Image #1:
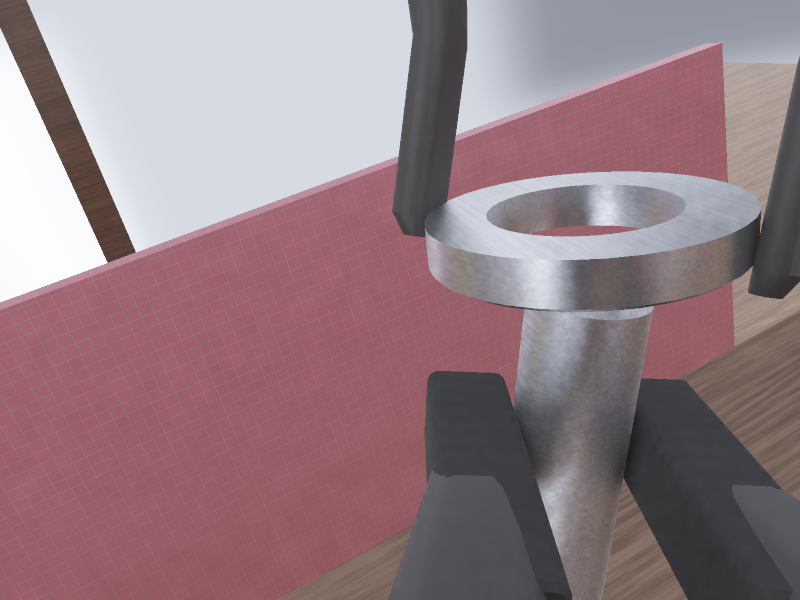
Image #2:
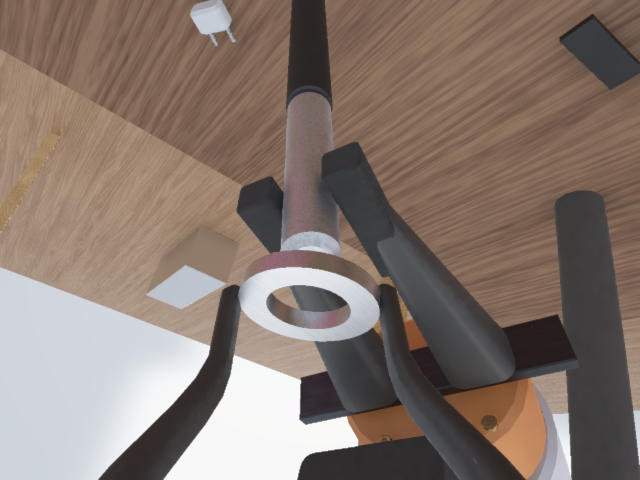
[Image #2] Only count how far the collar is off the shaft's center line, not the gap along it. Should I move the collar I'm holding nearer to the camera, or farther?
I should move it nearer.
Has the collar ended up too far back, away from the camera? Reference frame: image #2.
Yes
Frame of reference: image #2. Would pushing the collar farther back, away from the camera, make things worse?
Yes
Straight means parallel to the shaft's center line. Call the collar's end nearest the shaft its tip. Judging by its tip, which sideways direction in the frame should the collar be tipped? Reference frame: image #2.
Left
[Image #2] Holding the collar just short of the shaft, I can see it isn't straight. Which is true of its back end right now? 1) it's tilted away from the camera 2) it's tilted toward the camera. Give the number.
1
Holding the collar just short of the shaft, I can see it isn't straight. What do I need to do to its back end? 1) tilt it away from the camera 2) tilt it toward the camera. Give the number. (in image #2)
2
